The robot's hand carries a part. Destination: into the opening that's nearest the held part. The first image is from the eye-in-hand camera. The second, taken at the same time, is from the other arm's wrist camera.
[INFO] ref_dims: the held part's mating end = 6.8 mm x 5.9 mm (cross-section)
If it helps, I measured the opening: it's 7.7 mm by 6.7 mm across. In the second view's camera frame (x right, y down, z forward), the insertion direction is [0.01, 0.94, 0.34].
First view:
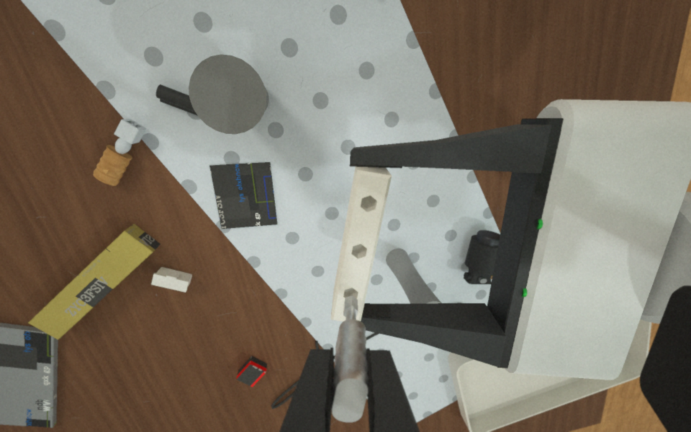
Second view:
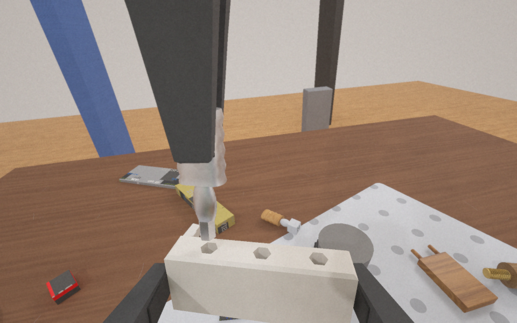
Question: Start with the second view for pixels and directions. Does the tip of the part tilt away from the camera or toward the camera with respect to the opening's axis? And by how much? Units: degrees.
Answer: 0°
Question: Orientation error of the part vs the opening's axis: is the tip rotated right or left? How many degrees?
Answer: left, 1°
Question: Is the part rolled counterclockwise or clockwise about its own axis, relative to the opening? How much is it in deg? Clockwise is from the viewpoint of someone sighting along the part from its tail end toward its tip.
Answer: 0°
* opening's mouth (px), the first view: (350, 294)
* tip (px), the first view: (350, 301)
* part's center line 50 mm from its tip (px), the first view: (349, 393)
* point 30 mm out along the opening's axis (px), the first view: (350, 337)
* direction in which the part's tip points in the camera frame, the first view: [0.02, -0.29, 0.96]
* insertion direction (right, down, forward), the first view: [0.02, -0.30, 0.95]
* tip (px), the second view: (207, 236)
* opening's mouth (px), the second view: (209, 247)
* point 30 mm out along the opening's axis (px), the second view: (202, 184)
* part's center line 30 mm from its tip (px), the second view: (202, 170)
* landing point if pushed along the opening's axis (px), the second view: (209, 247)
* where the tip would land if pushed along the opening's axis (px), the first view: (350, 294)
